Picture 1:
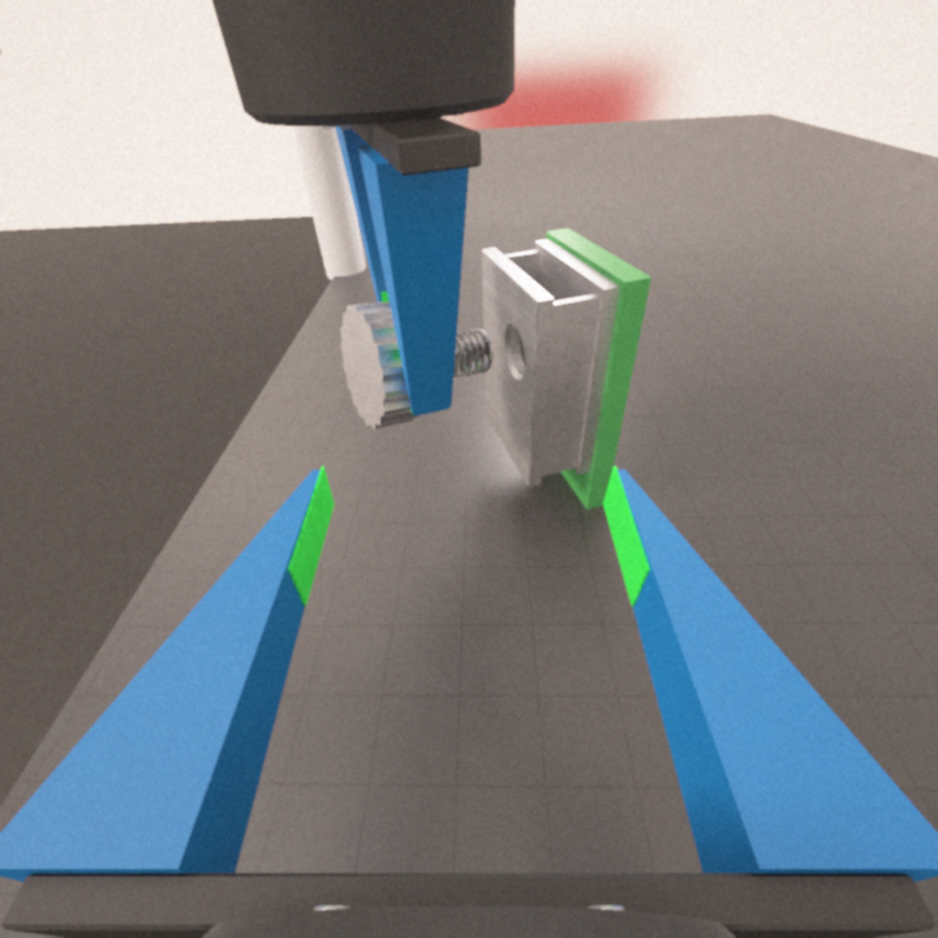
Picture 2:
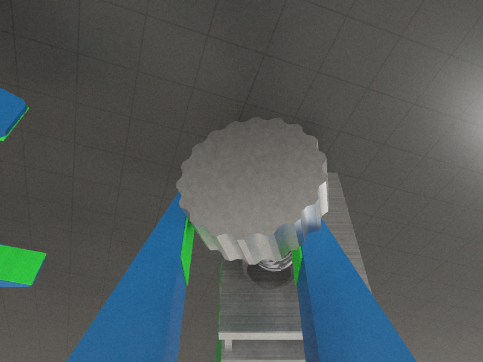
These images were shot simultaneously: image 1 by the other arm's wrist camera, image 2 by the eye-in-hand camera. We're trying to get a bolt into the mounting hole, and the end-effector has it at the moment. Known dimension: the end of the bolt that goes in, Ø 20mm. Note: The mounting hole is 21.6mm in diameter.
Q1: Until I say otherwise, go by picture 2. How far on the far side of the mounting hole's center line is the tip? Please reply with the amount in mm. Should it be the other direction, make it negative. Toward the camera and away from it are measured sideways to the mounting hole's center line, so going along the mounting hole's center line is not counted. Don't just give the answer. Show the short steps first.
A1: Picture 2: tip at (275,250), mounting hole at (269,264)
Picture 1: tip at (482,350), mounting hole at (514,352)
Let g be the gap along the axis, d the offset away from picture 2's camera, and s the offset to the right in picture 2
s ≈ 2.0 mm
In picture 2 it looks 6.1 mm out along the axis: 0.56 g + 0.83 d - 0.01 s = 6.1
In picture 1 it looks 13.9 mm out along the axis: 0.94 g + 0.2 d + 0.26 s = 13.9
Solving: g = 14.8 mm, d = -2.6 mm
Answer: -2.6
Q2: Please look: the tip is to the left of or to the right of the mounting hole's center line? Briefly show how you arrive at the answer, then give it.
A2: Tip at (275,250), mounting hole at (269,264)
Gap along the axis ≈ 14.7 mm
Pushed straight in, it lands at (273,270)
Its miss has a component of 4.4 px to the right
Scale that way ≈ 2.17 px/mm
Offset = 4.4 / 2.17 = 2.0 mm
Answer: right
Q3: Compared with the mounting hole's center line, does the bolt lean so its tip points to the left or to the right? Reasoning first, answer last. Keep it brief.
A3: Tip at (275,250)
50 mm back along its center line: (252,183)
If it were straight, that would be at (284,162)
The difference has a component of 29.1 px to the left
At about 3.01 px/mm, that's 29.1 / 3.01 = 9.7 mm
Its tail end leans asin(9.7 / 50) = 11° that way, so its tip points to the right
Answer: right
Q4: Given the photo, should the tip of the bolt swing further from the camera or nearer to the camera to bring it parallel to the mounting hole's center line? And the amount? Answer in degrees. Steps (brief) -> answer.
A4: Tip at (275,250)
50 mm back along its center line: (252,183)
If it were straight, that would be at (284,162)
The difference has a component of 19.2 px nearer to the camera
At about 1.99 px/mm, that's 19.2 / 1.99 = 9.6 mm
Its tail end leans asin(9.6 / 50) = 11° that way, so its tip points further from the camera
Answer: nearer, 11°
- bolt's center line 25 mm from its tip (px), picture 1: (432,358)
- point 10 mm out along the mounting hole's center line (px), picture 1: (493,356)
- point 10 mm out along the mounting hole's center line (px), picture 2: (270,251)
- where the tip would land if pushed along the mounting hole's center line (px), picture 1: (513,344)
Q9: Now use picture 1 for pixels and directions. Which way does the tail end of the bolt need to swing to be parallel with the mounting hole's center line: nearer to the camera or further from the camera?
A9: further
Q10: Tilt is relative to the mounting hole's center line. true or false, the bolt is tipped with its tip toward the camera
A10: false
